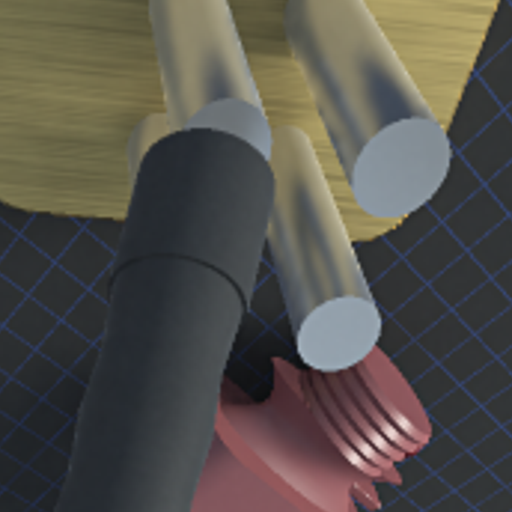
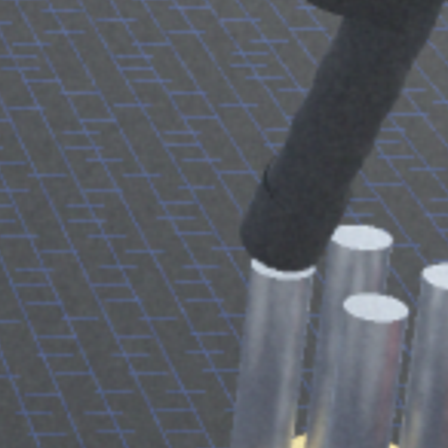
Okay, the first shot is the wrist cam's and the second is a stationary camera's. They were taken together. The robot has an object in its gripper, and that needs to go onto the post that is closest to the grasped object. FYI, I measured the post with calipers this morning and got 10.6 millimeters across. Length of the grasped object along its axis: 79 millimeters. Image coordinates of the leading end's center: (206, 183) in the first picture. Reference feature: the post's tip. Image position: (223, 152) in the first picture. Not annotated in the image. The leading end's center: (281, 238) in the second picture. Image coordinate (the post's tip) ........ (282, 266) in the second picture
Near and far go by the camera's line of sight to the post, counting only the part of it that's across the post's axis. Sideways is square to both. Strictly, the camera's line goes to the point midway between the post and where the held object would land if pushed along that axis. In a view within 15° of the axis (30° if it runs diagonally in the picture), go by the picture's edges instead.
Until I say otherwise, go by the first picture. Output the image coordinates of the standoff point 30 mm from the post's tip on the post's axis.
(259, 295)
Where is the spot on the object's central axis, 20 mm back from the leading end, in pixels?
(165, 346)
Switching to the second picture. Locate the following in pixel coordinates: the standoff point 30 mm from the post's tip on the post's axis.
(301, 104)
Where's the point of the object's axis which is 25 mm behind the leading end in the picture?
(326, 147)
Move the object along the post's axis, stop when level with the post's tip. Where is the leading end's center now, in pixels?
(277, 271)
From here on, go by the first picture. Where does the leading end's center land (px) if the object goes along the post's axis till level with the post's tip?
(201, 158)
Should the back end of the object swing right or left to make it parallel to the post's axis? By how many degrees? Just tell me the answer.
22° right
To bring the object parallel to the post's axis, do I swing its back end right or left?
Right
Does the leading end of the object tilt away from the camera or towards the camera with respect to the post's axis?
Towards
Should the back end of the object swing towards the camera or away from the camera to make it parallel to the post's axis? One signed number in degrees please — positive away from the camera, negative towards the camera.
-19
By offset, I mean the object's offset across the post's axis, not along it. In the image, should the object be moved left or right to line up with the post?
Right
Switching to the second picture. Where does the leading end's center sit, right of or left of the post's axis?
Left
